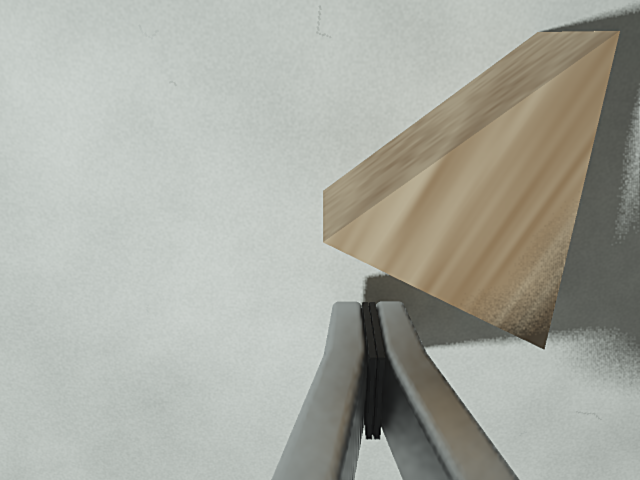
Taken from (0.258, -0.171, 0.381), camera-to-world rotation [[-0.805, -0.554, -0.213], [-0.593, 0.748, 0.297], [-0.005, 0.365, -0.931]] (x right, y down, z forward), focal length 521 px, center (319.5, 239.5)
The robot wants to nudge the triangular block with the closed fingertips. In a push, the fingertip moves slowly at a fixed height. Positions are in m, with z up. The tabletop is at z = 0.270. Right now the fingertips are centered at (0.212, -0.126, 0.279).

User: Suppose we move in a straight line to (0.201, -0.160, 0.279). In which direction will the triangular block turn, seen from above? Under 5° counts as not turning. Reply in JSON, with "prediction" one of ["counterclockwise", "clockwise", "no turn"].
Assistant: {"prediction": "counterclockwise"}
